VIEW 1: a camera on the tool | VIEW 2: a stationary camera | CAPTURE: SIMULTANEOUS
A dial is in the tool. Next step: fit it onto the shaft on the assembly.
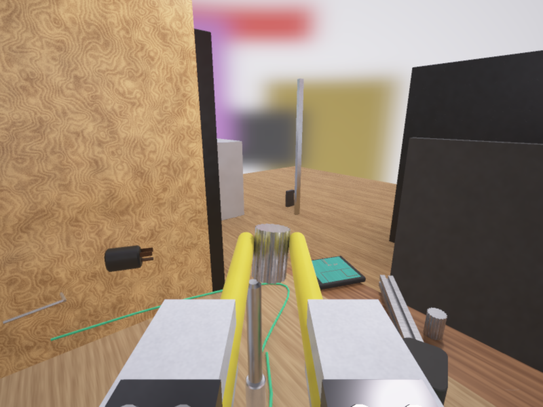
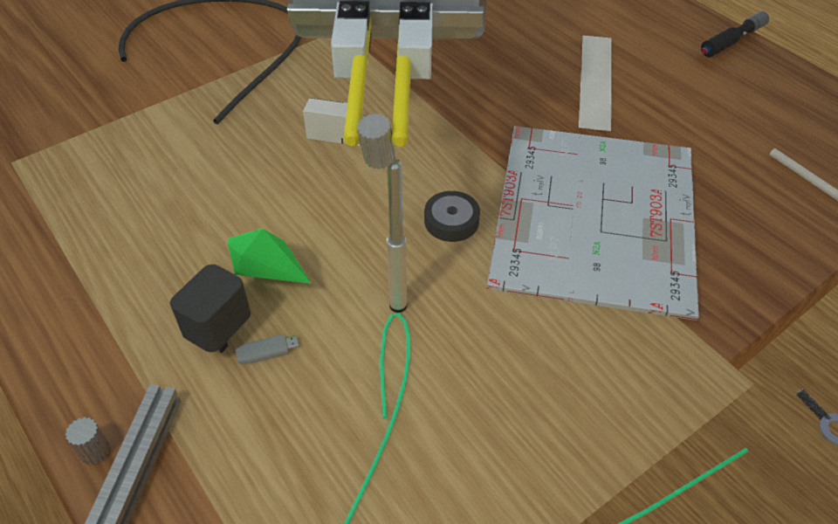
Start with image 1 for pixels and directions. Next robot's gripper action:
Tilt the dial's upper end 5° left and 8° toward the camera, pivoting on its leading end. Shift the dial 7 mm left and 1 mm away from the camera. Then guide it straight on.
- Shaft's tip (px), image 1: (253, 281)
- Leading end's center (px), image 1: (268, 276)
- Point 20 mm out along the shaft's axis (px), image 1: (252, 243)
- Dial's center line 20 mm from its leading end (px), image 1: (272, 235)
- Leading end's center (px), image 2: (379, 156)
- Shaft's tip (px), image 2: (394, 161)
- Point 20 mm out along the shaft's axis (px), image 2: (393, 131)
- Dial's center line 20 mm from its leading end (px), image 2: (374, 130)
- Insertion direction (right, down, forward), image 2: [0.00, 0.64, 0.76]
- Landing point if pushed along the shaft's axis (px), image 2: (379, 161)
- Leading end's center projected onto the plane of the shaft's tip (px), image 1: (268, 281)
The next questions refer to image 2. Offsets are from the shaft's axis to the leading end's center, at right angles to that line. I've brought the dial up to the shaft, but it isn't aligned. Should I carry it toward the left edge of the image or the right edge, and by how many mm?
The right edge, 7 mm
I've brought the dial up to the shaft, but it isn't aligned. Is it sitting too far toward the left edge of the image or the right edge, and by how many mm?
The left edge, 7 mm
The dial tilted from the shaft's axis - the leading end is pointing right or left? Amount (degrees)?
Right, 5°
